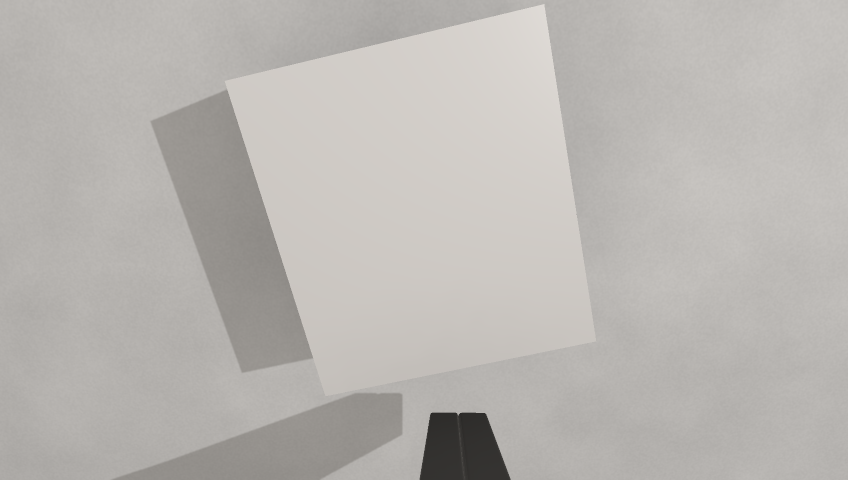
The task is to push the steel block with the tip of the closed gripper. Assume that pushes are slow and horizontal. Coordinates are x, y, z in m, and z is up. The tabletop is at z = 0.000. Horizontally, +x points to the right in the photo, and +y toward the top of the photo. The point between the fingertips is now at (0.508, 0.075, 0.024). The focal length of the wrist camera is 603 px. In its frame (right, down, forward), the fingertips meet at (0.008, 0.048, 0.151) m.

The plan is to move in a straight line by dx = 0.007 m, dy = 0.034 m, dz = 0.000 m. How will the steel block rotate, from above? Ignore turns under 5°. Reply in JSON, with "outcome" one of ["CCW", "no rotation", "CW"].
{"outcome": "CCW"}
